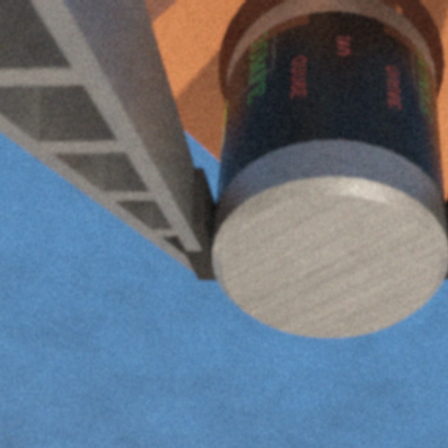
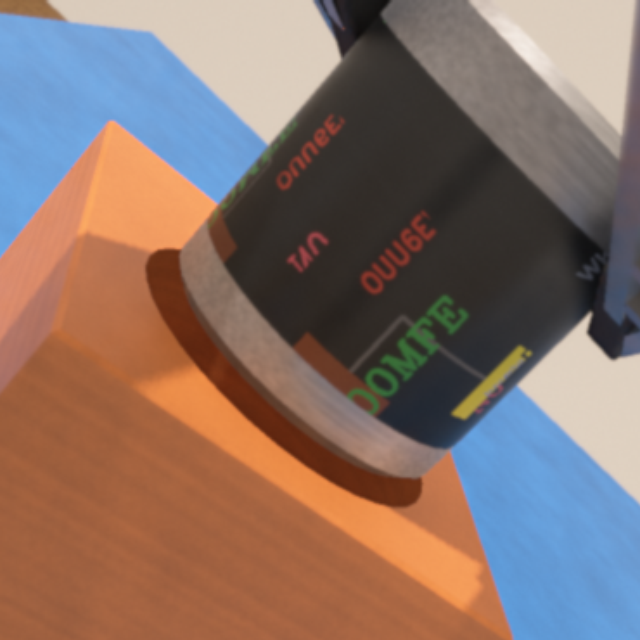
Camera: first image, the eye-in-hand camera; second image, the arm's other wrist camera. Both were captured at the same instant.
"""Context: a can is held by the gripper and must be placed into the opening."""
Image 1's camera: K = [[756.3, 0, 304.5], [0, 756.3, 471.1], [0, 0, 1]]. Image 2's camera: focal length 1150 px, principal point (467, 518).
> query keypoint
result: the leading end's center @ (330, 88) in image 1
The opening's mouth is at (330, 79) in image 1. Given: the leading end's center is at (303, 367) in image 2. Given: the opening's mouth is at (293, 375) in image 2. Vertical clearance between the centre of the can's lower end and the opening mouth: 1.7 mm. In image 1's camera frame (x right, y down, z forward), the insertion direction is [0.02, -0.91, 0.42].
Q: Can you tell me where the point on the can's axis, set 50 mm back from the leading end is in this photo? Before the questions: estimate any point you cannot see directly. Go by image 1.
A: (330, 265)
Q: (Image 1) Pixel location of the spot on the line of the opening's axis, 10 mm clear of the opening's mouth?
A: (330, 110)
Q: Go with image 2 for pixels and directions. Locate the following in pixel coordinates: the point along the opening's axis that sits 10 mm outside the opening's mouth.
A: (339, 326)
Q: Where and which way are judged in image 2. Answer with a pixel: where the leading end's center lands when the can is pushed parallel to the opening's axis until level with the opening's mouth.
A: (296, 375)
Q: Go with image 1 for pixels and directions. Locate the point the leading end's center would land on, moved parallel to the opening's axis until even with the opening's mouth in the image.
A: (330, 82)
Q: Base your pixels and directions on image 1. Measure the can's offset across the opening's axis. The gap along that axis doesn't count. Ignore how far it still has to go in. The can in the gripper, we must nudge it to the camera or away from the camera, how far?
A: To the camera, 1 mm.
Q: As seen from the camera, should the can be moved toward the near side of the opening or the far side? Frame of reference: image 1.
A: near
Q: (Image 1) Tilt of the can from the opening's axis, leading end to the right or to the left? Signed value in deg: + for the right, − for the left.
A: 0.0
